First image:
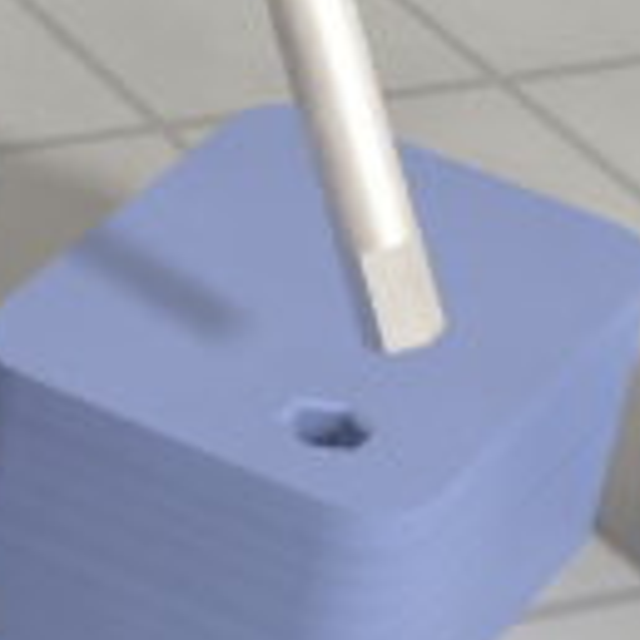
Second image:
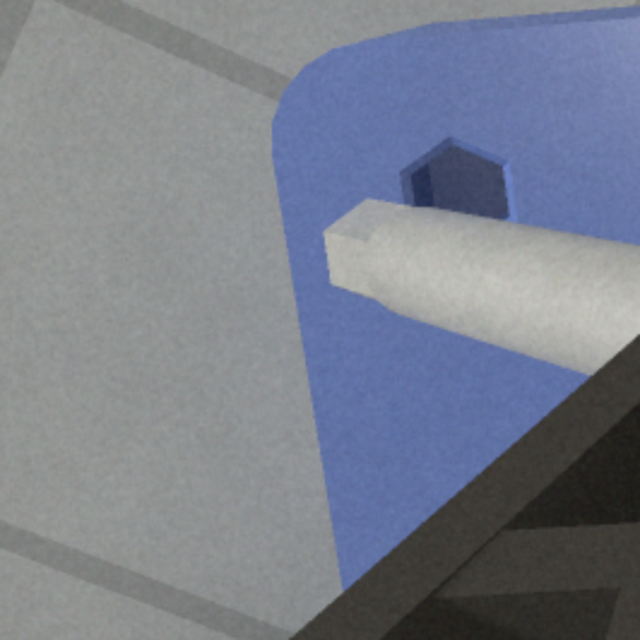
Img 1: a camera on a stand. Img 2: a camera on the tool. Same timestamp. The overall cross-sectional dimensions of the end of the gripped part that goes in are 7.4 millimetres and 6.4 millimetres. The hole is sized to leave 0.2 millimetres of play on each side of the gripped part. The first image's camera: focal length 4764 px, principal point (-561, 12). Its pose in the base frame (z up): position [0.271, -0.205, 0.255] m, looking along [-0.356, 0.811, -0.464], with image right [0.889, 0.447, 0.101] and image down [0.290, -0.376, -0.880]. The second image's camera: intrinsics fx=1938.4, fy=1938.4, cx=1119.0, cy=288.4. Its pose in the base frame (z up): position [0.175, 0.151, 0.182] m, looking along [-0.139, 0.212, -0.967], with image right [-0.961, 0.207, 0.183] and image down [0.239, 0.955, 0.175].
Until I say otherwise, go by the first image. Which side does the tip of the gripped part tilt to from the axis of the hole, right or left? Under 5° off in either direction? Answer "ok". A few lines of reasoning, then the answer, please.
Tip at (405, 340)
30 mm back along its center line: (316, 26)
If it were straight, that would be at (473, 45)
The difference has a component of 157.7 px left
At about 11.73 px/mm, that's 157.7 / 11.73 = 13.4 mm
Its rear end leans asin(13.4 / 30) = 27° that way, so its tip points right
=> right

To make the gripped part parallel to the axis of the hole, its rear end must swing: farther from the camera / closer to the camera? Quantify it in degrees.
closer, 9°

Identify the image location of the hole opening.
(327, 423)

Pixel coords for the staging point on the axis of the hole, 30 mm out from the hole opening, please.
(391, 134)

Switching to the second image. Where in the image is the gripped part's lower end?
(372, 250)

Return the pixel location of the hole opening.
(459, 196)

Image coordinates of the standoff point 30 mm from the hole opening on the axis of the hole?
(385, 261)

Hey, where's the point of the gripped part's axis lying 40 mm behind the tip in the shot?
(611, 309)

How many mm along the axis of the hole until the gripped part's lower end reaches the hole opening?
10.0 mm

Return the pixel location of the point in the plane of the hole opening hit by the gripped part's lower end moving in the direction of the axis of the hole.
(397, 229)

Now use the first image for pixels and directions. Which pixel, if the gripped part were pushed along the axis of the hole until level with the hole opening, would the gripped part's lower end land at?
(384, 434)

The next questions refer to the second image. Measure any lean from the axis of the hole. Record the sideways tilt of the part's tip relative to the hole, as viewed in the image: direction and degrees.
Left, 28°

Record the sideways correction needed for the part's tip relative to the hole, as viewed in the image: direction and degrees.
Right, 28°
